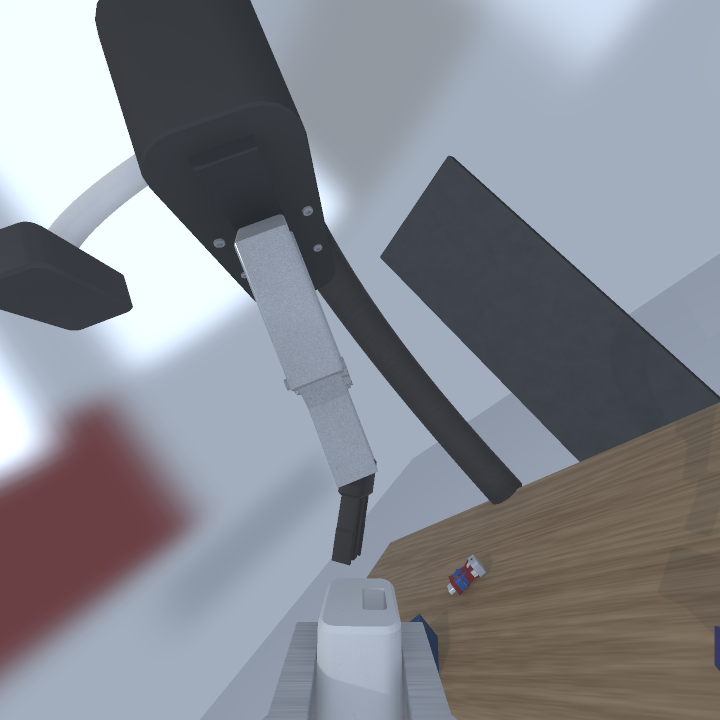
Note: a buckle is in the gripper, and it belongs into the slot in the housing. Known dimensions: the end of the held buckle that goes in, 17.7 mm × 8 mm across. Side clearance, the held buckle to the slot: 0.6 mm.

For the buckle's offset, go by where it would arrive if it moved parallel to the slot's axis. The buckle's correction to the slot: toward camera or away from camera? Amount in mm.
Toward camera, 8.9 mm.

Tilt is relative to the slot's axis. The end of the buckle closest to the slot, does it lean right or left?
It leans left.

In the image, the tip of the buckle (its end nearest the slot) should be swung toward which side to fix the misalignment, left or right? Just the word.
right

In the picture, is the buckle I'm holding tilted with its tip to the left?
Yes

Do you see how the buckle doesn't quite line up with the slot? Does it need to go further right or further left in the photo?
It needs to go further right.

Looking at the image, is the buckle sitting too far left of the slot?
Yes
